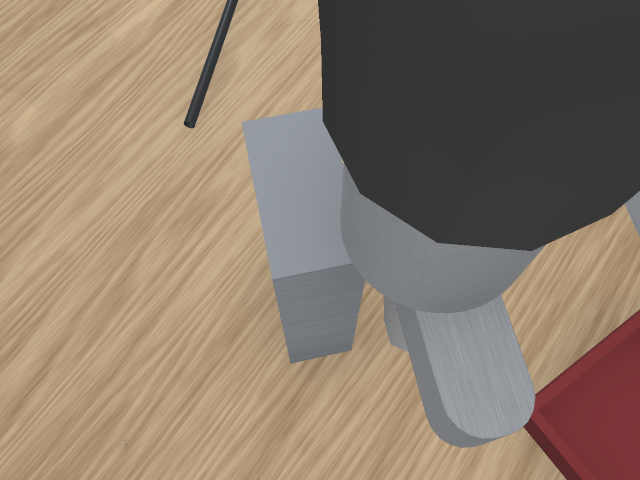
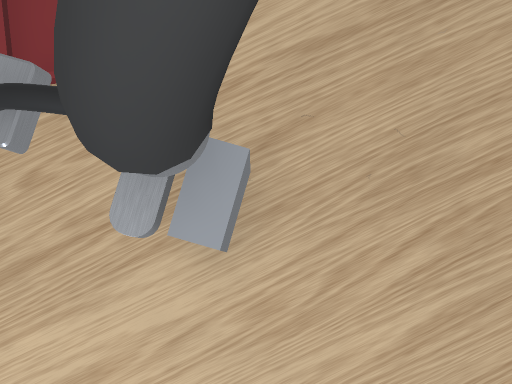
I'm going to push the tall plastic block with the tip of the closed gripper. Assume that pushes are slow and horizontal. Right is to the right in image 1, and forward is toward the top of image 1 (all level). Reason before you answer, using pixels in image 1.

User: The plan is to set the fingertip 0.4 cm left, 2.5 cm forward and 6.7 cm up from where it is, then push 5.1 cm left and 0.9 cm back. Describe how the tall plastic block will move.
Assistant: Center of mass: (306, 256)
Path: (397, 227) to (268, 248)
The push is 7.4 cm up, and the edge of the base is 1.5 cm past the center of mass.
Tipping takes table friction over about 0.2, and most tables have more.
Answer: It starts to tip over.
